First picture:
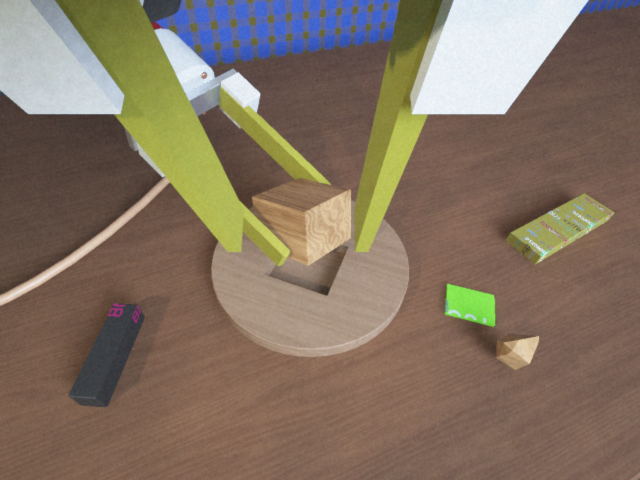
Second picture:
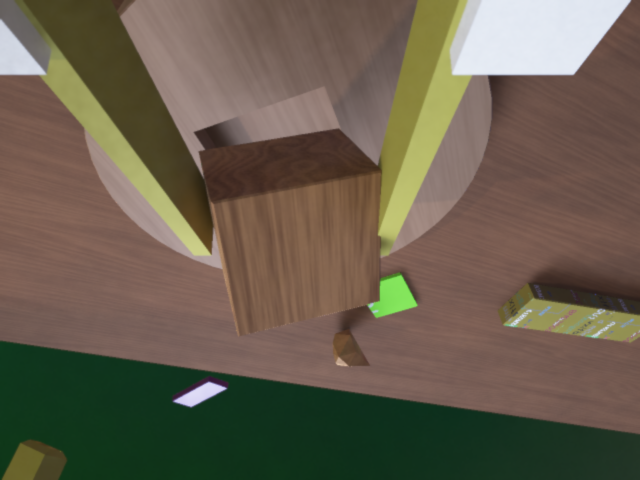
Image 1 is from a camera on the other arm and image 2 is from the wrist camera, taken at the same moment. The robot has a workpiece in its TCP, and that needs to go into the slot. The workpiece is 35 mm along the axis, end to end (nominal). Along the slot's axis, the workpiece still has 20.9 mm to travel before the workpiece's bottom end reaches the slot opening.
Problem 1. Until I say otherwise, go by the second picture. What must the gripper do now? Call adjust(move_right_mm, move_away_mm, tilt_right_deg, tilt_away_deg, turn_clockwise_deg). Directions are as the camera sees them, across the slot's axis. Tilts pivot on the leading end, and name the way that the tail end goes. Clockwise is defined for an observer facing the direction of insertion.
adjust(2.5, 0.4, -12, 17, -19)
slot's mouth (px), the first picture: (307, 260)
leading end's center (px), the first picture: (305, 242)
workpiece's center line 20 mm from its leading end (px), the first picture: (303, 214)
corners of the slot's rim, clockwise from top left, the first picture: (291, 229), (348, 246), (327, 296), (263, 274)
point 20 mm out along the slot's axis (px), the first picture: (308, 241)
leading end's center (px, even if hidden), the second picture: (277, 202)
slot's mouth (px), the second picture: (284, 161)
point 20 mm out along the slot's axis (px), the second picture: (285, 200)
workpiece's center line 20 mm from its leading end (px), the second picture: (293, 232)
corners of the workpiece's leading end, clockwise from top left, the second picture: (200, 151), (337, 129), (341, 243), (223, 268)
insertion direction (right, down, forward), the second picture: [-0.07, -0.75, 0.66]
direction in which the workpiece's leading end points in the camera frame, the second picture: [-0.29, -0.50, 0.81]
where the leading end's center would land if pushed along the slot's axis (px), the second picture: (276, 160)
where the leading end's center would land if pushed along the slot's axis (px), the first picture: (305, 261)
